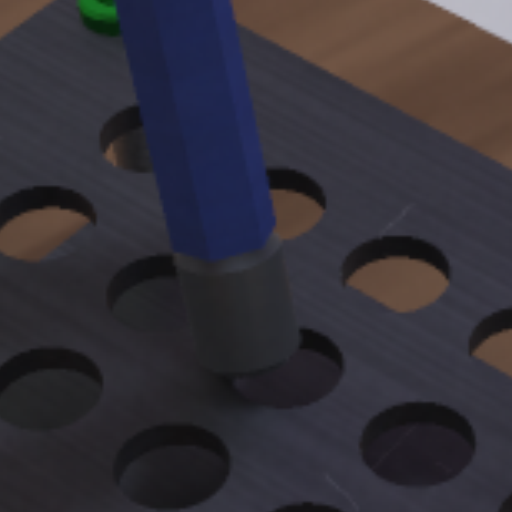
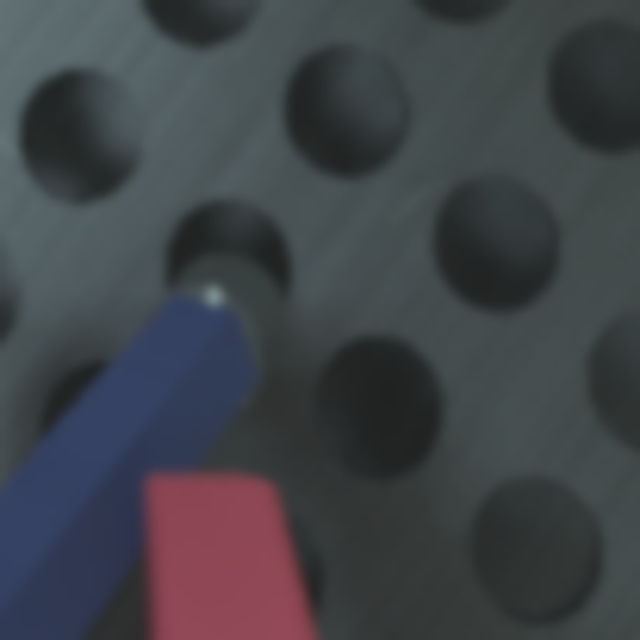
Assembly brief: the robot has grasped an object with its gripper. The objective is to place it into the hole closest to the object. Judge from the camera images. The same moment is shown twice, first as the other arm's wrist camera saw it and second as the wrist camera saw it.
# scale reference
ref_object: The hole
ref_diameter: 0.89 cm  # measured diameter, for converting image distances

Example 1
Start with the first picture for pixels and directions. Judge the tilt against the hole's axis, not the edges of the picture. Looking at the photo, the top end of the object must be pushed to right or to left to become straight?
right
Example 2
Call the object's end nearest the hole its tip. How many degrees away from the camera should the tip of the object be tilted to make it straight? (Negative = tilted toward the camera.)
17.8°
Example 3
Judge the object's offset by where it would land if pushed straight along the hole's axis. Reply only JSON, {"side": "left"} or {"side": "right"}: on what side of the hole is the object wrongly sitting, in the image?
{"side": "left"}
